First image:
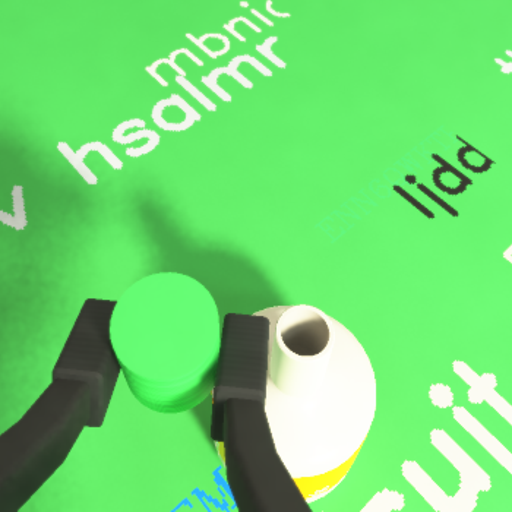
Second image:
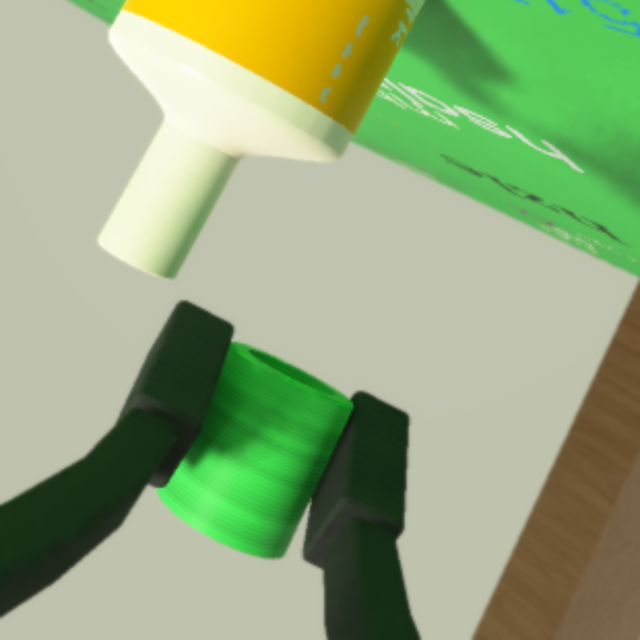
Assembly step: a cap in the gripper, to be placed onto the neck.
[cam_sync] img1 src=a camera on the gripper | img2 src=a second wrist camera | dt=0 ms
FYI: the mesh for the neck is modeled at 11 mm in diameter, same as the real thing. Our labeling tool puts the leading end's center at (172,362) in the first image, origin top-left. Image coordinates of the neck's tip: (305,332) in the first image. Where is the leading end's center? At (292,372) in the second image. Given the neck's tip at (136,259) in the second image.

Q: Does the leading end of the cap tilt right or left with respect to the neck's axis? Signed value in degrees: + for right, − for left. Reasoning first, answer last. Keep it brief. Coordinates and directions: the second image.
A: Leading end at (292,372)
10 mm back along its center line: (253,452)
If it were straight, that would be at (252,449)
The difference has a component of 1.9 px right
At about 8.41 px/mm, that's 1.9 / 8.41 = 0.2 mm
Its back end leans asin(0.2 / 10) = 1° that way, so its leading end points left
Answer: -1
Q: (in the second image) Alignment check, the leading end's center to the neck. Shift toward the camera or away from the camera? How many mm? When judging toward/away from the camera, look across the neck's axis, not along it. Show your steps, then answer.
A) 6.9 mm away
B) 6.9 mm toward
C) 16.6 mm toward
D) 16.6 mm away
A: The second image: leading end at (292,372), neck at (136,259)
The first image: leading end at (172,362), neck at (305,332)
Let g be the gap along the axis, d the offset away from the second image's camera, and s the offset to the right in the second image
s ≈ 23.7 mm
In the second image it looks 3.4 mm out along the axis: 0.99 g - 0.15 d + 0.01 s = 3.4
In the first image it looks -10.8 mm out along the axis: 0.43 g + 0.87 d - 0.24 s = -10.8
Solving: g = 2.1 mm, d = -6.9 mm
Answer: A
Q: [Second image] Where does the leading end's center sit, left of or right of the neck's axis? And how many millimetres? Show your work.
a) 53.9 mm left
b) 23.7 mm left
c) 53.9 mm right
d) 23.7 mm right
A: Leading end at (292,372), neck at (136,259)
Gap along the axis ≈ 2.0 mm
Pushed straight on, it lands at (300,356)
Its miss has a component of 190.3 px right
Scale that way ≈ 8.04 px/mm
Offset = 190.3 / 8.04 = 23.7 mm
Answer: d
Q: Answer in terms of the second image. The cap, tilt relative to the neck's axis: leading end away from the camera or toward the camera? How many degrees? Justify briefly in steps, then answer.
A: Leading end at (292,372)
10 mm back along its center line: (253,452)
If it were straight, that would be at (252,449)
The difference has a component of 1.8 px toward the camera
At about 2.44 px/mm, that's 1.8 / 2.44 = 0.7 mm
Its back end leans asin(0.7 / 10) = 4° that way, so its leading end points away from the camera
Answer: Away, 4 degrees
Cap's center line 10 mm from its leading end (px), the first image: (168,342)
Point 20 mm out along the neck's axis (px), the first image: (316,278)
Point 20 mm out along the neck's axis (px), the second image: (56,404)
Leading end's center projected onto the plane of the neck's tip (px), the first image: (173,367)
